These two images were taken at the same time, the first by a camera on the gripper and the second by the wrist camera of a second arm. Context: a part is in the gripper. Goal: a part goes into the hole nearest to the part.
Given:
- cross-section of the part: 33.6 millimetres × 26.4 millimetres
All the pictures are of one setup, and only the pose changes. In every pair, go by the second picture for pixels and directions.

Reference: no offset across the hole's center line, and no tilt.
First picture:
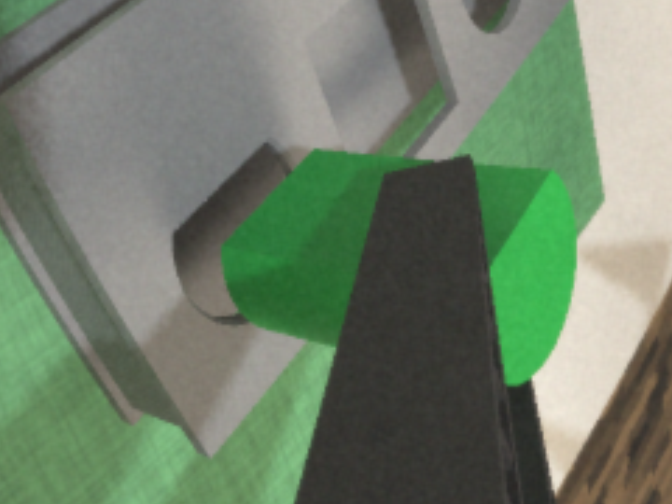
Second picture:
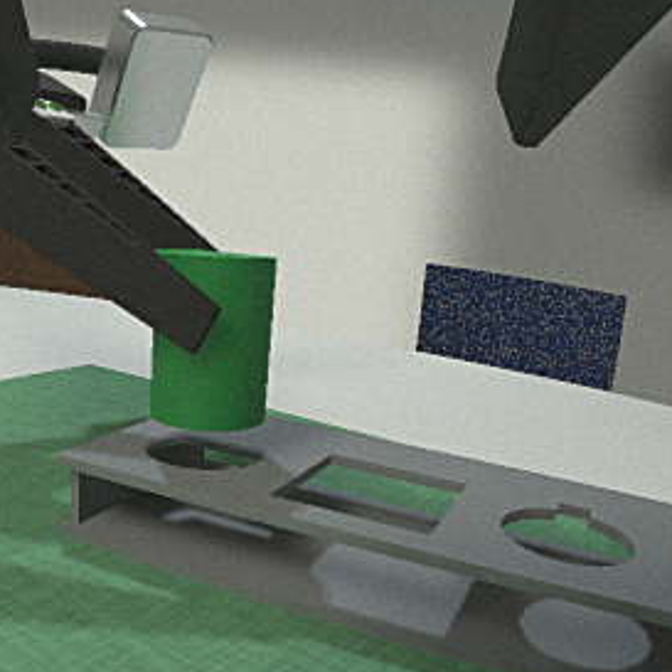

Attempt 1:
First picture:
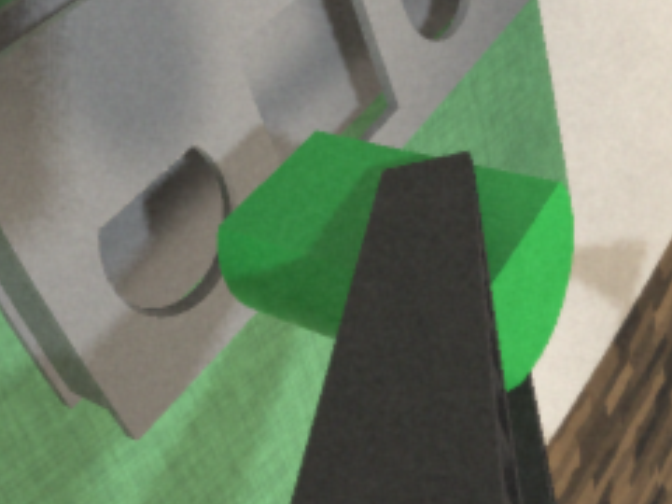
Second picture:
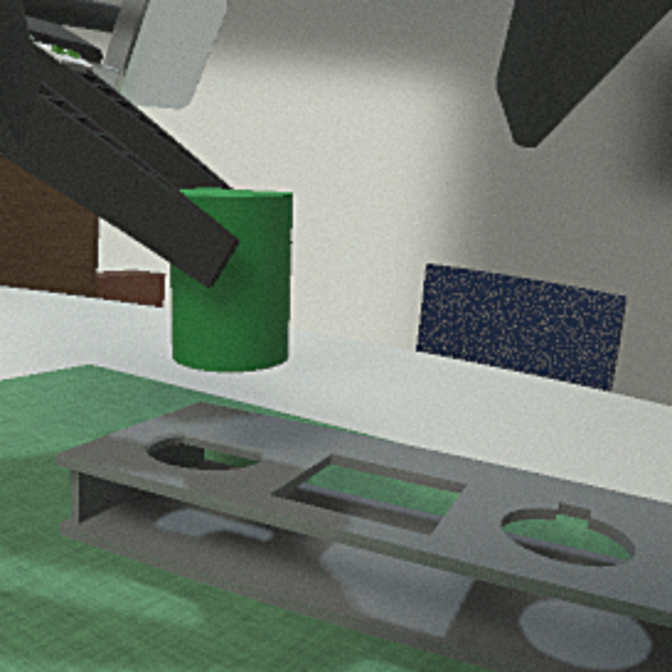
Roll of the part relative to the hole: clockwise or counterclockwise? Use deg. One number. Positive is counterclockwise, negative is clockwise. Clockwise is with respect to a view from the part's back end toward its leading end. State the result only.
0

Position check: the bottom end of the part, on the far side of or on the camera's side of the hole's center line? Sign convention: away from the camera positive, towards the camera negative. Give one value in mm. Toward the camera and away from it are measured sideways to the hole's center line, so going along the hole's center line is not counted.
+2.1

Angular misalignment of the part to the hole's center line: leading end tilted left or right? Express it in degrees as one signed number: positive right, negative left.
+4

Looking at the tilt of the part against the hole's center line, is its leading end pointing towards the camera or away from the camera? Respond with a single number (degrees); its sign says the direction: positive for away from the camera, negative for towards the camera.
+6

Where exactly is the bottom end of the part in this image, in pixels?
(230, 354)

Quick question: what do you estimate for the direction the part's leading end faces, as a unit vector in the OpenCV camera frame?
[-0.02, 0.91, 0.42]
